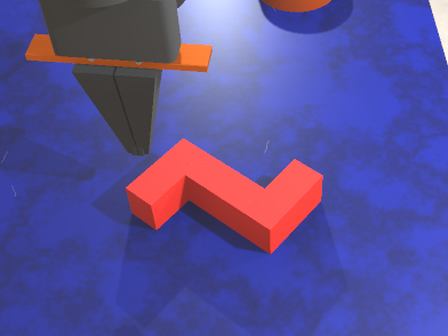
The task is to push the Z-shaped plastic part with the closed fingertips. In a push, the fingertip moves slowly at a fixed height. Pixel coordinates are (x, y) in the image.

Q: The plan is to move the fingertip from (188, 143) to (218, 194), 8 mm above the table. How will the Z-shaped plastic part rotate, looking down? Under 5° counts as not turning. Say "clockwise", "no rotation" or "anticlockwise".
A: anticlockwise
